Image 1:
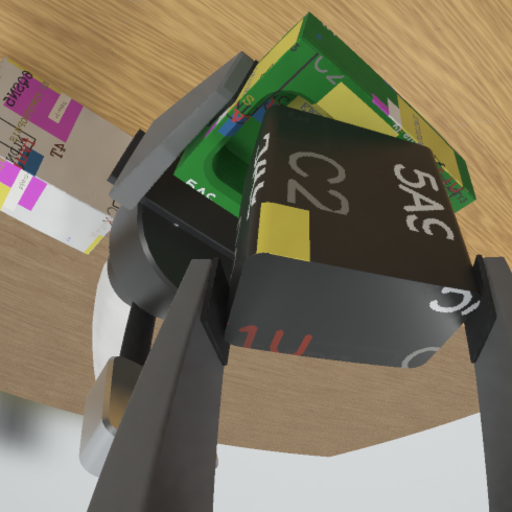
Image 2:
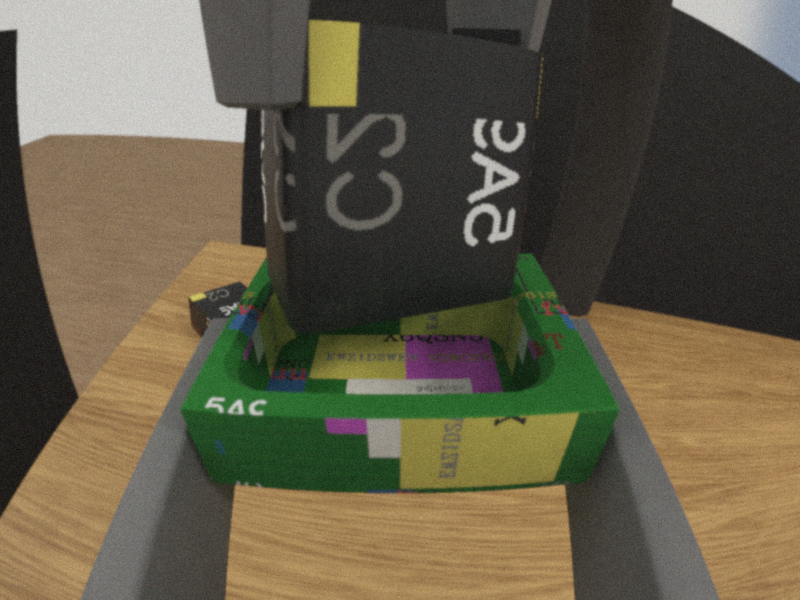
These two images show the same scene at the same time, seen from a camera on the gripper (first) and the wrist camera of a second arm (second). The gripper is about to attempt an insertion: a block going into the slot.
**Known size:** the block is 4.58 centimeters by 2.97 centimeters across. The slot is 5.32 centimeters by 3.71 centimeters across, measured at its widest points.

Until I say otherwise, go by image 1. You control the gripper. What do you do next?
Swing the block's rear end 4.7° left, pivoting on its leading end. Twist it 24.6° clockwise, as seen from its rear end. Move the block 6.2 mm left and 8.5 mm to the far side. Then guide it straight in.

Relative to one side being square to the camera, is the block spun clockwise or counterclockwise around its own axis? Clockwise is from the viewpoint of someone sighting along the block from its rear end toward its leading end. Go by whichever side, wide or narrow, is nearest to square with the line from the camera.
clockwise

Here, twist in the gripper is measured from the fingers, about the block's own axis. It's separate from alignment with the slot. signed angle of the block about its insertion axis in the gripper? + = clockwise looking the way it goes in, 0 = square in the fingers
+20.9°

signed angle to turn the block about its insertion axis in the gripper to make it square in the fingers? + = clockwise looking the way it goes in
-20.9°

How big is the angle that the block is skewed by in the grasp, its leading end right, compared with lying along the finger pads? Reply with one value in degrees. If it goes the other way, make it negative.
-3.7
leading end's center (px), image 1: [337, 170]
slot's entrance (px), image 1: [313, 187]
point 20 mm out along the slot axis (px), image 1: [307, 239]
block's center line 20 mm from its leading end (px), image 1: [341, 222]
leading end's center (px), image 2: [387, 282]
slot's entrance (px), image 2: [389, 319]
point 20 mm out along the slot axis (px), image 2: [388, 219]
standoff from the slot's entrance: 2.3 mm
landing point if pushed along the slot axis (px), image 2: [387, 292]
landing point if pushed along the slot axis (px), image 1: [337, 165]
